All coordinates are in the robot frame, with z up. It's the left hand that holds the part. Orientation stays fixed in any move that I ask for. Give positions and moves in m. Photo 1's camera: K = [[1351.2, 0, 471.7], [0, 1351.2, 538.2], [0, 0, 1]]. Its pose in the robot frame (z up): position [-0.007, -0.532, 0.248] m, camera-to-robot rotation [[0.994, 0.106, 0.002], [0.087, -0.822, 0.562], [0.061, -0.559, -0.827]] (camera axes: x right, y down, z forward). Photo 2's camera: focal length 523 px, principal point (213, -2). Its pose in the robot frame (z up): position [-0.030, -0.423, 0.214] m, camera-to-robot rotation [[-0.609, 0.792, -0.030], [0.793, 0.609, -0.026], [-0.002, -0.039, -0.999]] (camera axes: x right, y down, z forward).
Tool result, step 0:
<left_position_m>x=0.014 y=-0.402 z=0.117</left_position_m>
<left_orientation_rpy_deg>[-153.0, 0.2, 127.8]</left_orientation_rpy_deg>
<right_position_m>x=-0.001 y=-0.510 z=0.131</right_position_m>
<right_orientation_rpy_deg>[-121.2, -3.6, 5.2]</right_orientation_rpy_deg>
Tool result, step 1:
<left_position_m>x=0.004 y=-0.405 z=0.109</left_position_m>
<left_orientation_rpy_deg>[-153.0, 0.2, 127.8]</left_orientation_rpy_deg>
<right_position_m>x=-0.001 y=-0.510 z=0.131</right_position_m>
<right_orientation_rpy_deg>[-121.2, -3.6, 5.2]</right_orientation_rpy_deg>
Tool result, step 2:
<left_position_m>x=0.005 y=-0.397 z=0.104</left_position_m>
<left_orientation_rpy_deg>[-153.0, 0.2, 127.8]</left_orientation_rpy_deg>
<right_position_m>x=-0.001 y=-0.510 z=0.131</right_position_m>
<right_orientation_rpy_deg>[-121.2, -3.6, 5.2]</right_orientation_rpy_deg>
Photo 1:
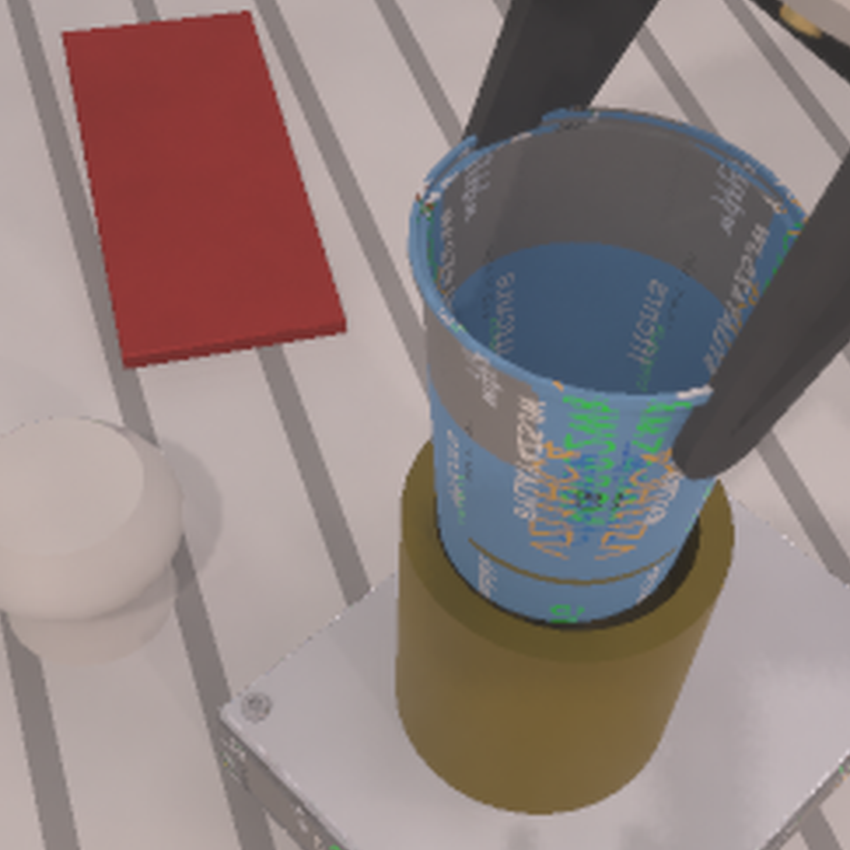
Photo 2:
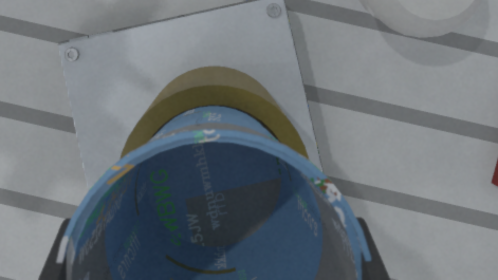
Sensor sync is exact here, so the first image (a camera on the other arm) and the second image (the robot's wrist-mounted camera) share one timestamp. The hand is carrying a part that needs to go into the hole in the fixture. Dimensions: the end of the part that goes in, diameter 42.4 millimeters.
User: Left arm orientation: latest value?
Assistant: [-153.0, 0.2, 127.8]
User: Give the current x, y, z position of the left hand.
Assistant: x=0.005 y=-0.397 z=0.104
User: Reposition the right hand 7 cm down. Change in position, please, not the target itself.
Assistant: x=0.000 y=0.000 z=-0.070
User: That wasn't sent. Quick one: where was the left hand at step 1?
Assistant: x=0.004 y=-0.405 z=0.109
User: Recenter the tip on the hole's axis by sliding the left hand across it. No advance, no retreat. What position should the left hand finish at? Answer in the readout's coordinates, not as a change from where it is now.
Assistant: x=0.007 y=-0.395 z=0.104
